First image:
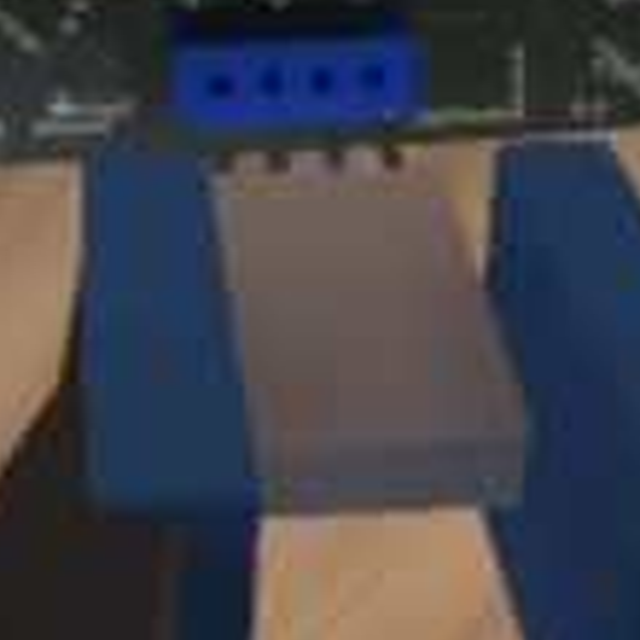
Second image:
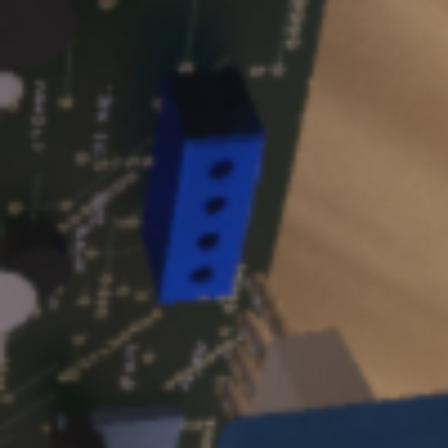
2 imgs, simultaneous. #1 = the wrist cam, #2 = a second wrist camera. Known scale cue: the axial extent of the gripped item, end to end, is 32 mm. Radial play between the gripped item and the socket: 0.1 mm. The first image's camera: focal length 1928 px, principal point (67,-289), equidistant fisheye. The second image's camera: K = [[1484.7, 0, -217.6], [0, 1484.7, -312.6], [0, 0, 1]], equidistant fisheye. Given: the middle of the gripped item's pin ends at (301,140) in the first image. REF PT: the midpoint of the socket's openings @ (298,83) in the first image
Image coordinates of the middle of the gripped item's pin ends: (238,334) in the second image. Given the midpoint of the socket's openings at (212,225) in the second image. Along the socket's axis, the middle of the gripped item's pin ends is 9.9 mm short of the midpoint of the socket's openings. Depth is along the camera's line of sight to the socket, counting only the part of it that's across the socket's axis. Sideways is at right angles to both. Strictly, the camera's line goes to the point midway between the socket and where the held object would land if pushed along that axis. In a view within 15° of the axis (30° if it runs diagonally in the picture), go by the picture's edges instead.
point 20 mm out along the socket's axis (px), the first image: (337,215)
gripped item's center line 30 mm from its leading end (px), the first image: (371,452)
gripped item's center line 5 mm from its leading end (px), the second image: (265,388)
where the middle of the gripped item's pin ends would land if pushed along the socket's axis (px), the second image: (206,234)
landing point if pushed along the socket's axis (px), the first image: (285,80)

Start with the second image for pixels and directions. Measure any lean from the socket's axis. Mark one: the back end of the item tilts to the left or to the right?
right

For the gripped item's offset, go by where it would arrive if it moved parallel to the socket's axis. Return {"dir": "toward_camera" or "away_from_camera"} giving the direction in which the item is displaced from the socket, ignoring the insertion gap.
{"dir": "away_from_camera"}

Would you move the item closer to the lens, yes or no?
Yes

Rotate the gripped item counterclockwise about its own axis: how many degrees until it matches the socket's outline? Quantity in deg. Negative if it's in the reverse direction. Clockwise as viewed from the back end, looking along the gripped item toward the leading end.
2

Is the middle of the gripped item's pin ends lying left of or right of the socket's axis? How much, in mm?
left, 1 mm

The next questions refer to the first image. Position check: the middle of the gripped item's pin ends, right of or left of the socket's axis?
left
